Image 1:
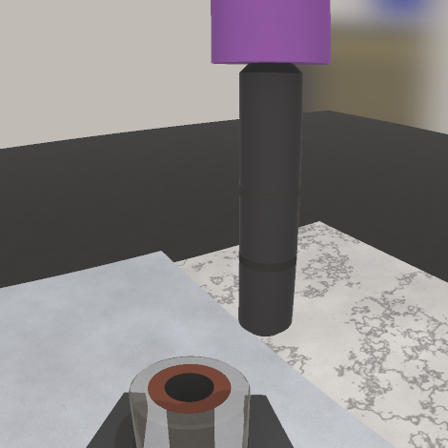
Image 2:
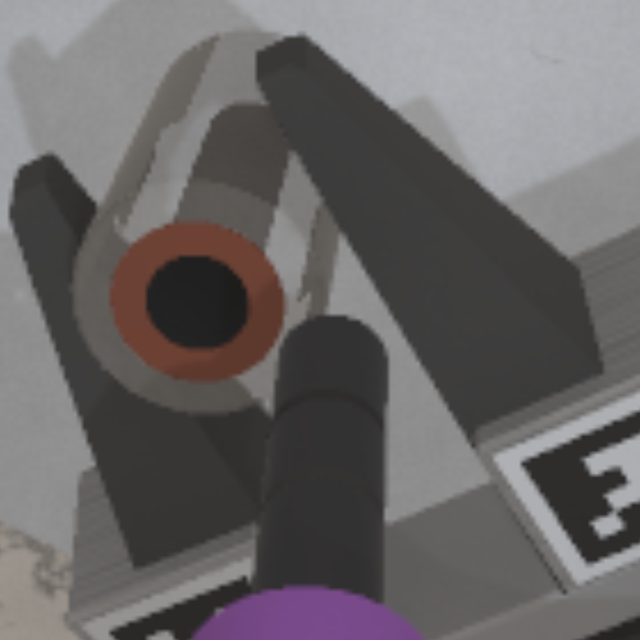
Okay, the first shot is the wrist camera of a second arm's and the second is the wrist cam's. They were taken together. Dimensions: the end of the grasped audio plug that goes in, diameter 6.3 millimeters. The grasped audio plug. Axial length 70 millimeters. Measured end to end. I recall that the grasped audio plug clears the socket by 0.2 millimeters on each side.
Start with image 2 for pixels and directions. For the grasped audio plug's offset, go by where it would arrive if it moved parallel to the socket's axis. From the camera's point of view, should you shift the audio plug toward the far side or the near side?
The far side
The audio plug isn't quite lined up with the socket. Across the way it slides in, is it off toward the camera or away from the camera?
toward
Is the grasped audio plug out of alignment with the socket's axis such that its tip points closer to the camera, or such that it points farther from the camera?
Closer
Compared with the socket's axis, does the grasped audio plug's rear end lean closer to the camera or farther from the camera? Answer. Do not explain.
Farther
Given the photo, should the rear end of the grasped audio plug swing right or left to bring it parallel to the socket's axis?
Left
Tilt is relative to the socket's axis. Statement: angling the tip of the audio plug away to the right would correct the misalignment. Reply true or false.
true
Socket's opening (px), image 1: (189, 387)
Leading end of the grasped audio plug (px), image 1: (264, 325)
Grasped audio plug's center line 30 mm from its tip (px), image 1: (271, 63)
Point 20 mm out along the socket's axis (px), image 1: (184, 252)
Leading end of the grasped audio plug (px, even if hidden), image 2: (333, 353)
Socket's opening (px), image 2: (197, 302)
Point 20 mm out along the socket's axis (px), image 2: (149, 453)
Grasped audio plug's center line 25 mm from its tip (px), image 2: (315, 622)
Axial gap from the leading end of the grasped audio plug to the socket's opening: 11.3 mm
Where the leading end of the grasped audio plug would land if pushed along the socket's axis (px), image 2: (346, 275)
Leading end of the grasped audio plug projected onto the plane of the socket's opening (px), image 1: (260, 397)
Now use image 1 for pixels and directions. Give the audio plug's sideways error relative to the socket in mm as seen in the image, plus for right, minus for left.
+9.5 mm
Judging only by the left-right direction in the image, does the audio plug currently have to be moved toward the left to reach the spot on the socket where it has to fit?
Yes
